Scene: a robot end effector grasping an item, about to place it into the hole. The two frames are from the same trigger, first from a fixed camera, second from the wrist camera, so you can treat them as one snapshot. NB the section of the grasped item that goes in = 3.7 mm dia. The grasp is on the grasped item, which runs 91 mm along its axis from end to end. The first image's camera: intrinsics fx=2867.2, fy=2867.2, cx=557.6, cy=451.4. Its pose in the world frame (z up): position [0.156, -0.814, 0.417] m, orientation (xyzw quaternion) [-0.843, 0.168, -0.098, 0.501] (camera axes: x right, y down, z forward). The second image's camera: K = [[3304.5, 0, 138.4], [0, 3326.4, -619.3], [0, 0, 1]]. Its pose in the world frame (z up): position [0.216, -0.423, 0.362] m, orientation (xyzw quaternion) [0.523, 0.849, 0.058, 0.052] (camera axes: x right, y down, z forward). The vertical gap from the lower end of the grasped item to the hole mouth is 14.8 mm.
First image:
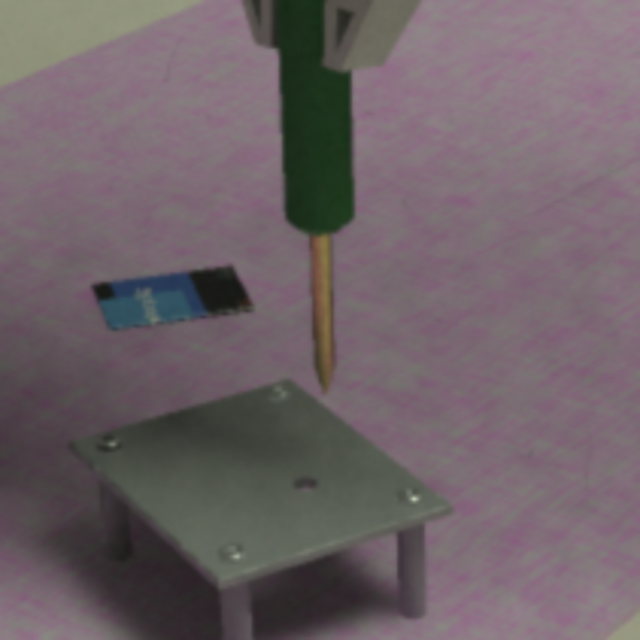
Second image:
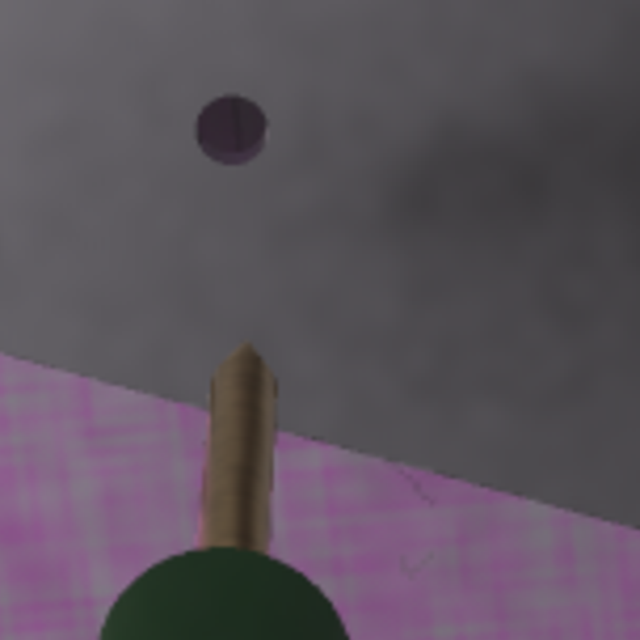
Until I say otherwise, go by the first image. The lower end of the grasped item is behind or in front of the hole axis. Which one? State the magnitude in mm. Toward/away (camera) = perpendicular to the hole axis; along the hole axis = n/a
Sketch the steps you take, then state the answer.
The first image: tip at x=325, y=394, hole at x=305, y=483
The second image: tip at x=246, y=345, hole at x=231, y=130
Let g be the gap along the axis, d the offset away from the first image's camera, and s the offset to the right in the first image
s ≈ 4.3 mm
In the first image it looks 15.5 mm out along the axis: 0.87 g + 0.49 d = 15.5
In the second image it looks 0.8 mm across the axis (right is positive): 0.72 d - 0.69 s = 0.8
Solving: g = 14.9 mm, d = 5.2 mm
Final answer: Behind, 5.2 mm

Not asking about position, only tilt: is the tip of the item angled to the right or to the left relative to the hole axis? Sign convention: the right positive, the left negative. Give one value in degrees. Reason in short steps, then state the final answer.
Tip at x=325, y=394
50 mm back along its center line: x=317, y=132
If it were straight, that would be at x=312, y=128
The difference has a component of 4.0 px to the right
At about 6.01 px/mm, that's 4.0 / 6.01 = 0.7 mm
Its tail end leans asin(0.7 / 50) = 1° that way, so its tip points to the left
Final answer: -1

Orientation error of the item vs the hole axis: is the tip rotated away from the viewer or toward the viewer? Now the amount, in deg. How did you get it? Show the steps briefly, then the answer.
If it were straight, the item would be seen about 63° from end-on
It's seen about 61° from end-on
Its tail end leans 63 - 61 = 2° toward the viewer, so its tip points away from the viewer
Final answer: Away, 2°
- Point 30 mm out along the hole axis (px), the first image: x=297, y=330
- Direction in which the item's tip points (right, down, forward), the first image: [-0.01, 0.86, 0.51]
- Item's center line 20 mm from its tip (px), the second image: x=235, y=515
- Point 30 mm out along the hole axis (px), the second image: x=232, y=350
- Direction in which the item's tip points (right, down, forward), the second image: [0.06, -0.14, 0.99]
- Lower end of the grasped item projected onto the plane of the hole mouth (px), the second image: x=245, y=237
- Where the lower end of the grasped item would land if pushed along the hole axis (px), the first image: x=329, y=468

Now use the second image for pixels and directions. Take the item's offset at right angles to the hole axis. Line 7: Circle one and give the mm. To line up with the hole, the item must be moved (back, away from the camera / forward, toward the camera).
Forward, toward the camera, 6.8 mm
